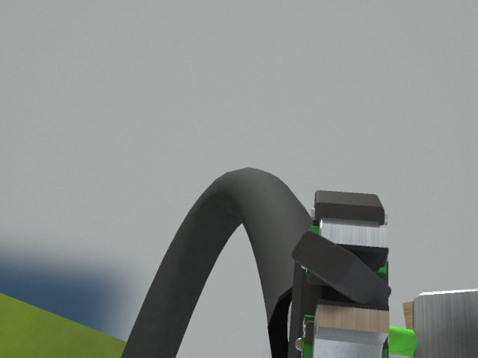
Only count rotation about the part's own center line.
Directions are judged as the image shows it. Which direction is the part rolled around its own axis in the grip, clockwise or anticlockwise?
clockwise
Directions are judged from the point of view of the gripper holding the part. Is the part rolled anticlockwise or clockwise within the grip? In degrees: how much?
anticlockwise, 31.5°
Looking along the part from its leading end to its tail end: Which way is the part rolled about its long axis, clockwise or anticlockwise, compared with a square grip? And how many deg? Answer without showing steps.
clockwise, 31.5°
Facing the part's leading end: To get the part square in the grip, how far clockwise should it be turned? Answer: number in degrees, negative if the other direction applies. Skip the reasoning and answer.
-31.5
